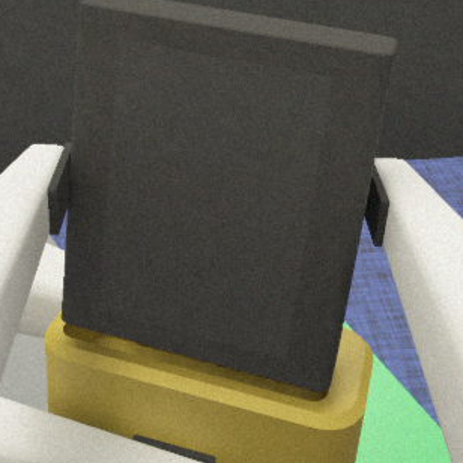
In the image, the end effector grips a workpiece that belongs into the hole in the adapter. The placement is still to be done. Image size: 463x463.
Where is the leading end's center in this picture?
x=200, y=332
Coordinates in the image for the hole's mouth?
x=200, y=337
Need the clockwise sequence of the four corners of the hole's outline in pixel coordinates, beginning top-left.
x=97, y=282, x=340, y=341, x=325, y=405, x=56, y=333
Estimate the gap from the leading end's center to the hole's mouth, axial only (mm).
4.2
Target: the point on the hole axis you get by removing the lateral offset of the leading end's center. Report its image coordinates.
x=201, y=321
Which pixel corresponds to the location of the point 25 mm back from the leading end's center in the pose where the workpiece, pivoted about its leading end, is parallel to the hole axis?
x=207, y=223
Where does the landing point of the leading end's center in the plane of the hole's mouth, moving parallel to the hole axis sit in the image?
x=199, y=349
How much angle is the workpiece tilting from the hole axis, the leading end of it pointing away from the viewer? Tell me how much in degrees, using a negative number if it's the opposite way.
-6
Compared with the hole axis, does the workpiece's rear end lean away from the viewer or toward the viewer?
Away
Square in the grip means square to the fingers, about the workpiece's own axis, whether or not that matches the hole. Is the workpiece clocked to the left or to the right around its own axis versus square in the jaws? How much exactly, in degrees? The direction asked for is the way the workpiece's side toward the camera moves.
17° left
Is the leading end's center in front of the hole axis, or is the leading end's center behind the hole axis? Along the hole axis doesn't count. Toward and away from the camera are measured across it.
In front
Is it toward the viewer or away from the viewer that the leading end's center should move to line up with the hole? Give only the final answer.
Away
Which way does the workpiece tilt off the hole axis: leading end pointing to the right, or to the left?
Left
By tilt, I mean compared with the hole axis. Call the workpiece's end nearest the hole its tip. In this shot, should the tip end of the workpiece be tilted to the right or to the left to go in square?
It should be tilted to the right.
